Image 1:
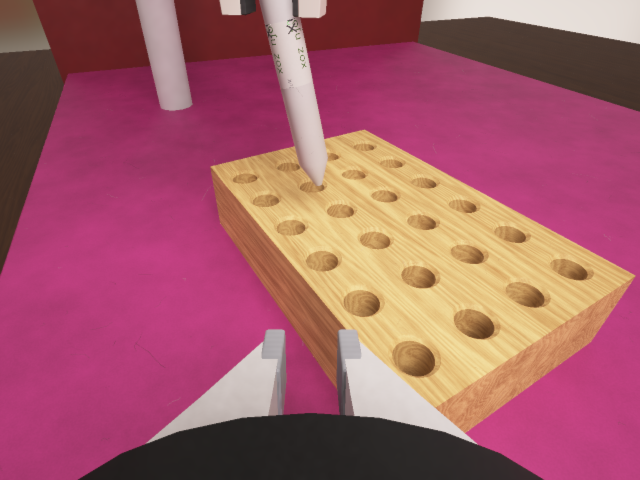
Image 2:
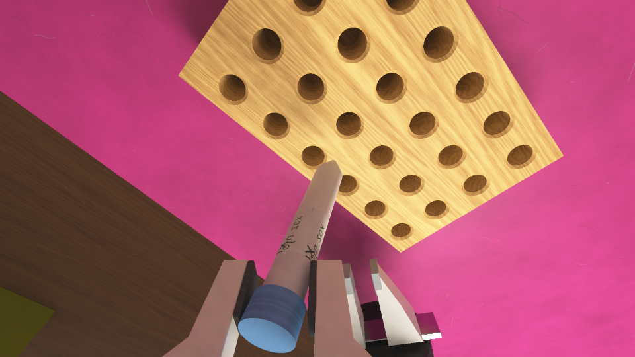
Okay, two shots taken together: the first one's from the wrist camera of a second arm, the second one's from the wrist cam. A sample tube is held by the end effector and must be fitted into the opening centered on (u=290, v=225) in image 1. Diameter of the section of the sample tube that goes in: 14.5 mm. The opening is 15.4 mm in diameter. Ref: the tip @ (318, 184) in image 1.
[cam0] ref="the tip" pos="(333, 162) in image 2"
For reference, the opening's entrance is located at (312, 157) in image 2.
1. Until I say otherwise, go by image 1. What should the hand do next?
Tilt the sample tube's tail end 12° right and 4° towards the camera, pivoting on its tip. Shift the sample tube 14.8 mm left and 5.0 mm towards the camera. Then push it straight in.
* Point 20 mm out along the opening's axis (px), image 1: (289, 192)
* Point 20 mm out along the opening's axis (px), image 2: (311, 174)
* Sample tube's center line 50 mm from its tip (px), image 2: (311, 220)
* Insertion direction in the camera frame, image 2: [0.01, -0.56, 0.83]
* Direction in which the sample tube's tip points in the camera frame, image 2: [0.22, -0.54, 0.81]
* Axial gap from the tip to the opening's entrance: 21.6 mm
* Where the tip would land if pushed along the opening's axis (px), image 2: (332, 145)
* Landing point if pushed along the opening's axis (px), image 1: (318, 219)
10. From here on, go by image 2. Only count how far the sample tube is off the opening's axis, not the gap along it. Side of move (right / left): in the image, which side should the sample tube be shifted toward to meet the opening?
Left
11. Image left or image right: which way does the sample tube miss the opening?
Image right
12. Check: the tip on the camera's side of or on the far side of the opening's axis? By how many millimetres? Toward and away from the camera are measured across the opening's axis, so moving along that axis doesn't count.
Camera's side, 9.2 mm
